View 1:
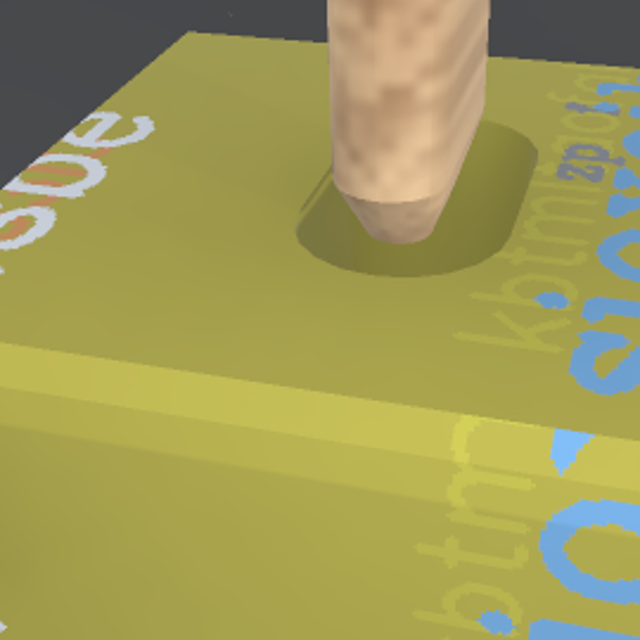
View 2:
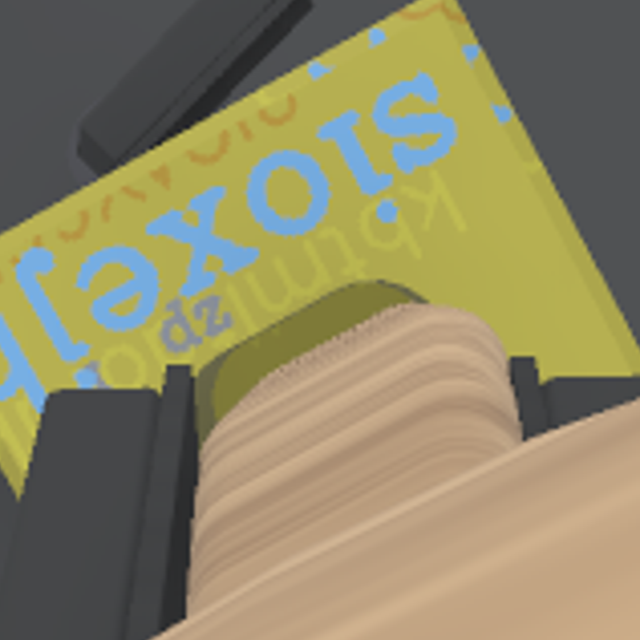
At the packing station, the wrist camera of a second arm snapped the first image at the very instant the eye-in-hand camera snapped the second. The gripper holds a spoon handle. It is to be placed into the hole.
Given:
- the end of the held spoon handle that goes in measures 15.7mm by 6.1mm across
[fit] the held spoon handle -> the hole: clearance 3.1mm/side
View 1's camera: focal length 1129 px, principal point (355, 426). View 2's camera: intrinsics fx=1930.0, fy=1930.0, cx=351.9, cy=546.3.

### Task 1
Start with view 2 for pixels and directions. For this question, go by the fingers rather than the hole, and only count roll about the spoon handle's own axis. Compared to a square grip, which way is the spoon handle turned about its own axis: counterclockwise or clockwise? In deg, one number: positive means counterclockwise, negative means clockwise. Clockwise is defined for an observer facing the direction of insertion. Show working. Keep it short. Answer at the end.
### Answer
Across its leading end, its midline runs from (296, 403) to (404, 344)
Square in the fingers, that would run from (289, 375) to (412, 372)
So it's rolled about 27° counterclockwise
=> 27
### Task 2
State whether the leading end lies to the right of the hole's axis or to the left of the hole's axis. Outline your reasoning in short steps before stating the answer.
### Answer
Leading end at (350, 374), hole at (317, 393)
Gap along the axis ≈ 0.2 mm
Pushed straight in, it lands at (350, 374)
Its miss has a component of 33.2 px right
Scale that way ≈ 13.25 px/mm
Offset = 33.2 / 13.25 = 2.5 mm
=> right
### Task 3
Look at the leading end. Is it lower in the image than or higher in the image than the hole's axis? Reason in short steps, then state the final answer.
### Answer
Leading end at (350, 374), hole at (317, 393)
Gap along the axis ≈ 0.2 mm
Pushed straight in, it lands at (350, 374)
Its miss has a component of 19.2 px toward the top of the picture
Scale that way ≈ 13.29 px/mm
Offset = 19.2 / 13.29 = 1.4 mm
=> higher
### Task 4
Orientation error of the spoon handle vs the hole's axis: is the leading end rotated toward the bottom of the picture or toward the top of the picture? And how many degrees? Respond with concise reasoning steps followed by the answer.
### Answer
Leading end at (350, 374)
50 mm back along its center line: (352, 414)
If it were straight, that would be at (351, 414)
The difference has a component of 0.3 px toward the bottom of the picture
At about 20.16 px/mm, that's 0.3 / 20.16 = 0.0 mm
Its tail end leans asin(0.0 / 50) = 0° that way
=> 0 degrees
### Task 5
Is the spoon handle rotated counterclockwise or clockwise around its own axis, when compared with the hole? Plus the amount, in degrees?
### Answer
0 degrees
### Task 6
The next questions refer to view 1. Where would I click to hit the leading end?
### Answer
(411, 205)
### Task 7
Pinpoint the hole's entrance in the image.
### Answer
(422, 186)
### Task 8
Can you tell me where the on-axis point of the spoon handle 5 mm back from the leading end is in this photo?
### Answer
(413, 122)
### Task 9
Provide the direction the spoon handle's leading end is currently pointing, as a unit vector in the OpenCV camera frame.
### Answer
[0.02, 0.79, 0.61]
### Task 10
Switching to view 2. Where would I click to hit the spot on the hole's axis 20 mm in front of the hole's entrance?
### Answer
(312, 408)
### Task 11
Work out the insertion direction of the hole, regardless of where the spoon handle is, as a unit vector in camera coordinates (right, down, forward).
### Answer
[0.00, -0.13, 0.99]
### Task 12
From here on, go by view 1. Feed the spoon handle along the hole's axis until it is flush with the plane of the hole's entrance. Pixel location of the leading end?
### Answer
(411, 207)
